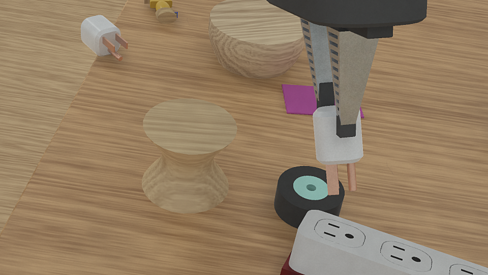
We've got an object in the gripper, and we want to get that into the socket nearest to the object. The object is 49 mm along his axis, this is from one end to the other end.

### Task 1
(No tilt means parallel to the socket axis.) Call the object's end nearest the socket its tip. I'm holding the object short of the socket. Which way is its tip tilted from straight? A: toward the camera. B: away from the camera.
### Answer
A

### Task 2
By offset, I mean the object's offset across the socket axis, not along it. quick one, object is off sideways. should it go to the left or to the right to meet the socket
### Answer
to the right

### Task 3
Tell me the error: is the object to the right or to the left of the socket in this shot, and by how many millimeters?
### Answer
To the left, 5.4 millimeters

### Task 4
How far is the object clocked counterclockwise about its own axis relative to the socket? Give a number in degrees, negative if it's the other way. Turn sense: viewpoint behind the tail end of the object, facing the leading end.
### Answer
10

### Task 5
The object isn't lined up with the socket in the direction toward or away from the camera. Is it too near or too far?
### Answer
Too near

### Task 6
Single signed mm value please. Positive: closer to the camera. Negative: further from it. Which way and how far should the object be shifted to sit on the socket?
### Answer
-4.7

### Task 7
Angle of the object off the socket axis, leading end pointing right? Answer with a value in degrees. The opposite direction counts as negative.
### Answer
20

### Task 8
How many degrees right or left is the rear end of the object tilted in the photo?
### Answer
20° left.
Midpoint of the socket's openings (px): [340, 232]
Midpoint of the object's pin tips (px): [342, 191]
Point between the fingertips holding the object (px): [335, 126]
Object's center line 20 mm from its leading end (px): [339, 157]
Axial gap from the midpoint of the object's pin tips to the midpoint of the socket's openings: 28.6 mm
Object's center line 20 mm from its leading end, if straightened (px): [351, 160]
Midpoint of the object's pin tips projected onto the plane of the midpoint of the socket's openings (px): [330, 233]
